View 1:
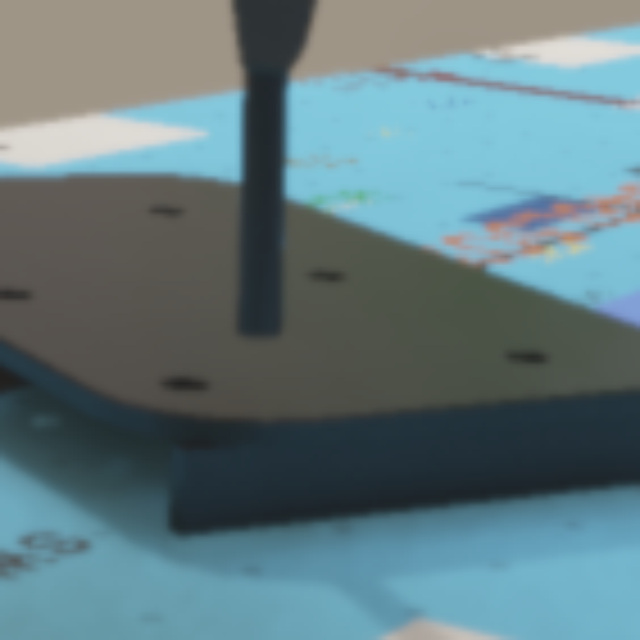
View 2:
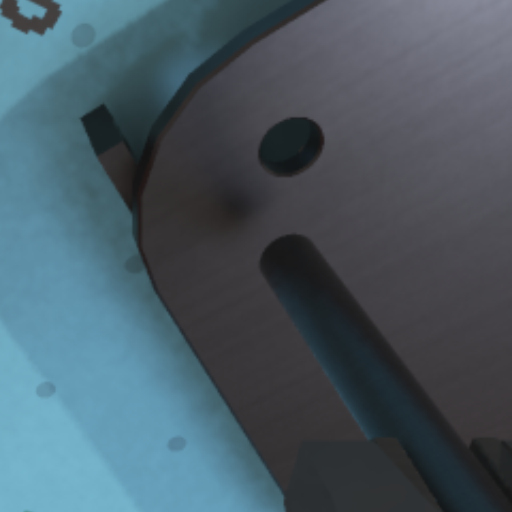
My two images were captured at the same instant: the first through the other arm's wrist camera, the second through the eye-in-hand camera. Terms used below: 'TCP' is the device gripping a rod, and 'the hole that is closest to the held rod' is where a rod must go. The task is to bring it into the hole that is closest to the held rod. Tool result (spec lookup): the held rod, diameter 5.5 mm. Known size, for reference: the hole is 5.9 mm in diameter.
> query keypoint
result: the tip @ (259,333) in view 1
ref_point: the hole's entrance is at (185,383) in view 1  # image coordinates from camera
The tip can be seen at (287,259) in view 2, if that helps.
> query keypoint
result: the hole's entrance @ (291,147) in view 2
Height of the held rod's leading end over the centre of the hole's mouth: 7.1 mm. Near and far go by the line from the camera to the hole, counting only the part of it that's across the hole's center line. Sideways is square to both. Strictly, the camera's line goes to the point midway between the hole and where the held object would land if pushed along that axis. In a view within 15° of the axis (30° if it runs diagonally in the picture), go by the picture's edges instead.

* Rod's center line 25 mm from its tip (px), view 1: (264,125)
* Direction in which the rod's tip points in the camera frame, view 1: [-0.03, 0.97, 0.25]
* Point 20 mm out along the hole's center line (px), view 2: (364,243)
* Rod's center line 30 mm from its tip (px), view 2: (412,437)
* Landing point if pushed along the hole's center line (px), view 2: (266,225)
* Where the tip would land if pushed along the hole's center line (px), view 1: (255,390)

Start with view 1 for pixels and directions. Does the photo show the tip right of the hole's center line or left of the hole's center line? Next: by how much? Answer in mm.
Right, 8.5 mm

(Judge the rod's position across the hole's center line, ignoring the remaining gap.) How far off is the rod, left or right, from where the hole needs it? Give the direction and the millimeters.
8.5 mm right

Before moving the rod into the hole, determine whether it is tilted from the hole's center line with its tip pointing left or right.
Right

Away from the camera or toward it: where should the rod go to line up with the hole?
Away from it

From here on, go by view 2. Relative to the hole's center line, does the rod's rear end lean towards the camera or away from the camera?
Towards

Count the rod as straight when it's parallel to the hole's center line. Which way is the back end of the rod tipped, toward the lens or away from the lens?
Toward the lens
